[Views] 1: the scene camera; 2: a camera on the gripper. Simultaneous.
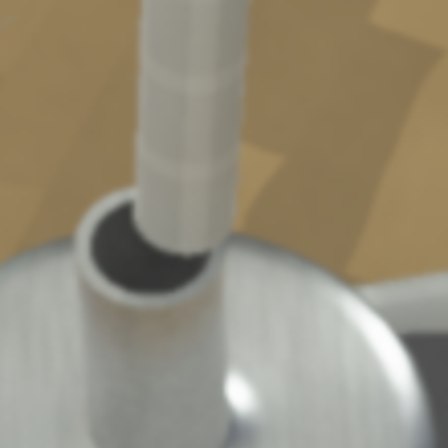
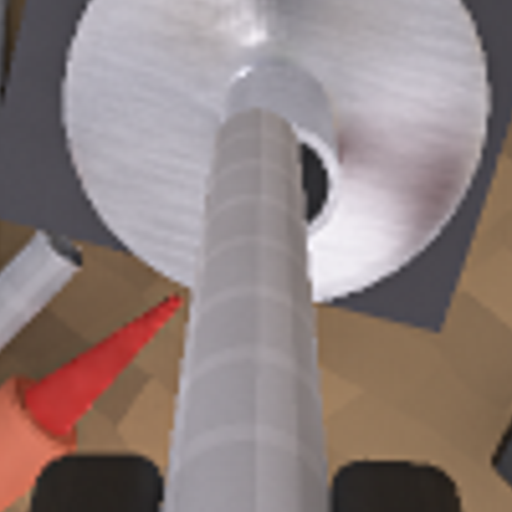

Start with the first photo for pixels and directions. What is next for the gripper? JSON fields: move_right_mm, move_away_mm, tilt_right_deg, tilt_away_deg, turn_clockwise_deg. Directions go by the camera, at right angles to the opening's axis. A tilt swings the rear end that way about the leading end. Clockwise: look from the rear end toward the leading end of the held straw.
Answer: {"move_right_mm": -3.6, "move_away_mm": -3.8, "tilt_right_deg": -3, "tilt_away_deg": -1, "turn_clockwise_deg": 0}
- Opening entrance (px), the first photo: (150, 246)
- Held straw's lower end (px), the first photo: (184, 213)
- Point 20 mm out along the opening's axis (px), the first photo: (145, 123)
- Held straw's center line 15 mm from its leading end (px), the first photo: (189, 120)
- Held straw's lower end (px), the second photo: (256, 150)
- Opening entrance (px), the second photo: (277, 185)
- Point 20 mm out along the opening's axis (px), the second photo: (278, 242)
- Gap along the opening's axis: 0.4 mm
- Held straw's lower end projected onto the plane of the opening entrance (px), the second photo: (256, 149)
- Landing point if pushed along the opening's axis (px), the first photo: (184, 216)
